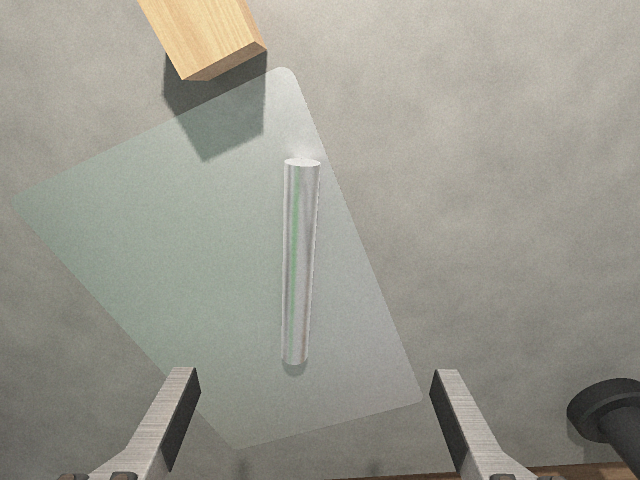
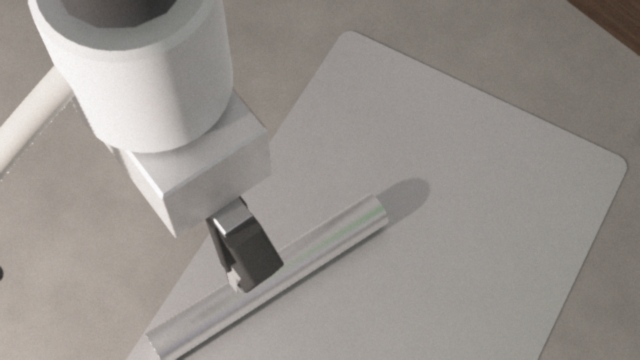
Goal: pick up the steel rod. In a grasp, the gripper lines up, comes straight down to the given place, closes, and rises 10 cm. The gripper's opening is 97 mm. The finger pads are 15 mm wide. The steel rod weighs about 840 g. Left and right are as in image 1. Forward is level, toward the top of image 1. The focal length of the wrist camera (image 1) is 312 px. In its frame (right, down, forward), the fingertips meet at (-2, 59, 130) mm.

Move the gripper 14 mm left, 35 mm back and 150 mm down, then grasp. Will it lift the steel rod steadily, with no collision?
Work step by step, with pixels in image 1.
Open fingertips: (247, 265) and (356, 266)
Their height above the table: 5 mm
Way in: clear.
The fingers overlap it by 21 mm from their tips.
Width at the pads: 26 mm
Once gripped, the pads press on it head-on.
Weight: about 840 g
Center of mass: (297, 273), 3 mm horizontally from the middle of where it's gripped
The pads can hold that.
Answer: Yes
